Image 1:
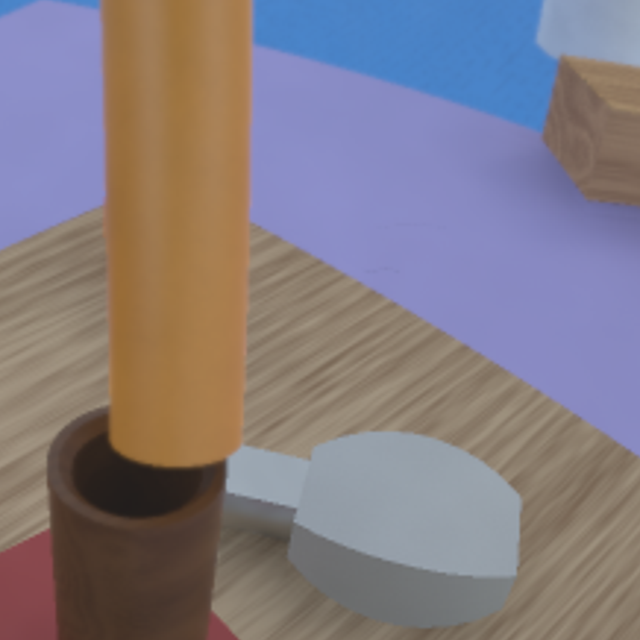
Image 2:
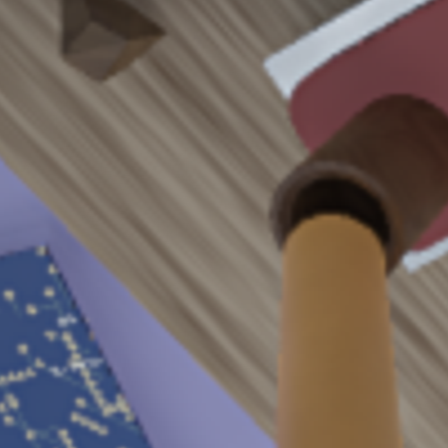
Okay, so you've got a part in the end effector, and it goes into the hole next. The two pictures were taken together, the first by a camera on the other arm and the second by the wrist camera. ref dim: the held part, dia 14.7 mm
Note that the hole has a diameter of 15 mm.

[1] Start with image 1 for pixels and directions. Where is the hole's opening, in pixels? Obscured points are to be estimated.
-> [137, 461]
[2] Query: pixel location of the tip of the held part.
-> [176, 437]
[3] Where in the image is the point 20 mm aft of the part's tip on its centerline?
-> [177, 262]
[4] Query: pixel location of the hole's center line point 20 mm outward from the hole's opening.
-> [140, 317]
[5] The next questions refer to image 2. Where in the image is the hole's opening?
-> [337, 227]
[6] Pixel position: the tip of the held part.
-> [334, 261]
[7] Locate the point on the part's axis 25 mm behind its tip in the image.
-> [336, 322]
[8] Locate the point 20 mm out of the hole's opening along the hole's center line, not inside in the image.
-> [294, 272]
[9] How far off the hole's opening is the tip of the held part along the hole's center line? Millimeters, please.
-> 3.4 mm
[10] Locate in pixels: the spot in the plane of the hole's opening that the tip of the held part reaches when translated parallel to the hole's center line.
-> [341, 254]
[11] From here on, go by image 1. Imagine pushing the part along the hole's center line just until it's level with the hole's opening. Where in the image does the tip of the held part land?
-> [174, 459]
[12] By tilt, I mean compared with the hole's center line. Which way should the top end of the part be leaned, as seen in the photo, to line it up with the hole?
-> Right
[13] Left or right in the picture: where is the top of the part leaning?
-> Left
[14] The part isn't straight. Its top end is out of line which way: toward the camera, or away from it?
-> away
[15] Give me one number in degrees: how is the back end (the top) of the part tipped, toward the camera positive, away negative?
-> -17.5°
